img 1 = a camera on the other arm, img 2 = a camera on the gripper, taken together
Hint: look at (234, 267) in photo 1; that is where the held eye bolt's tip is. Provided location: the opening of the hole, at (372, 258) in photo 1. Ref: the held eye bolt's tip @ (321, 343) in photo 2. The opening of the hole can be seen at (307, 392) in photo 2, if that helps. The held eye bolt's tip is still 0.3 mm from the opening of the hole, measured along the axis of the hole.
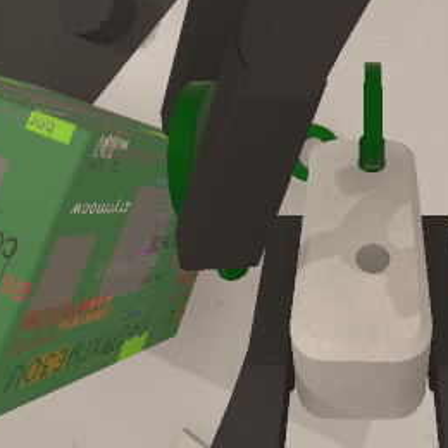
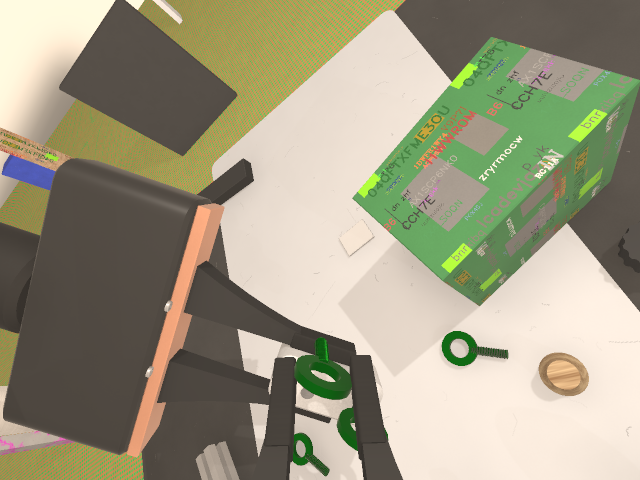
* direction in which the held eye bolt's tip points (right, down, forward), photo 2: [-0.02, -0.11, 0.99]
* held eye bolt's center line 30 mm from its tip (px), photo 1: (202, 145)
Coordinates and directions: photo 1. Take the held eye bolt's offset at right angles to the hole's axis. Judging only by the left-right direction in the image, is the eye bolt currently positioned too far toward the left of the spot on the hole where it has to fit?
Yes
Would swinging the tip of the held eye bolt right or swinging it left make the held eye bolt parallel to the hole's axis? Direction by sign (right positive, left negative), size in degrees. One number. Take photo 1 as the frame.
-3
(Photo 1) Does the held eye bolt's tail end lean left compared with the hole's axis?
yes
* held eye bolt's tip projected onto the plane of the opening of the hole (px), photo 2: (321, 343)
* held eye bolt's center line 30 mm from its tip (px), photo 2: (323, 378)
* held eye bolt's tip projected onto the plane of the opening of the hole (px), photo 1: (234, 268)
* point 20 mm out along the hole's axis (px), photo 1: (374, 181)
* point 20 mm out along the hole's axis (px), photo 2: (306, 423)
